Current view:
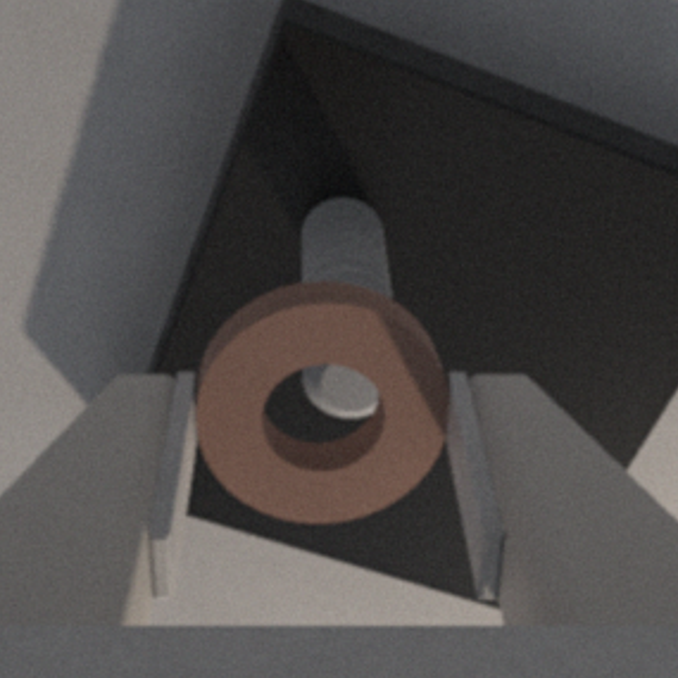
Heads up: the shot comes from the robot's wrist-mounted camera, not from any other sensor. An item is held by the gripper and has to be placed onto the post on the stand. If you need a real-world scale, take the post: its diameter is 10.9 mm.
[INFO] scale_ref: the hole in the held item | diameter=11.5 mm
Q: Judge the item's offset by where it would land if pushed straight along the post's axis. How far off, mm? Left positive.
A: 3 mm
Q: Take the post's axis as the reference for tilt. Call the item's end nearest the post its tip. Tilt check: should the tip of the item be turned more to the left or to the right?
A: right
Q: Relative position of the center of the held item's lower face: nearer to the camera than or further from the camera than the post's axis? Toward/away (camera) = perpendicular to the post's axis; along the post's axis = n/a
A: Nearer
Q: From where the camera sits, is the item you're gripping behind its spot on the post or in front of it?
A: In front
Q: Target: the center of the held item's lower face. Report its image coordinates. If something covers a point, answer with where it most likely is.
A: (319, 392)
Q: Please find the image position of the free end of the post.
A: (352, 384)
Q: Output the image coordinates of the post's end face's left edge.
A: (320, 386)
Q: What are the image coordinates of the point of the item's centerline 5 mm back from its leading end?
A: (323, 418)
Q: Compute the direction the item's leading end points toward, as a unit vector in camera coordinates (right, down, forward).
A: [-0.06, -0.51, 0.86]
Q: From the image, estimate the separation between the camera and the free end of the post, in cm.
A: 13.5 cm
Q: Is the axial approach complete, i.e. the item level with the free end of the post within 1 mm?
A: No
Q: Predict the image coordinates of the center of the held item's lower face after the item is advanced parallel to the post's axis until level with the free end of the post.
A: (318, 326)
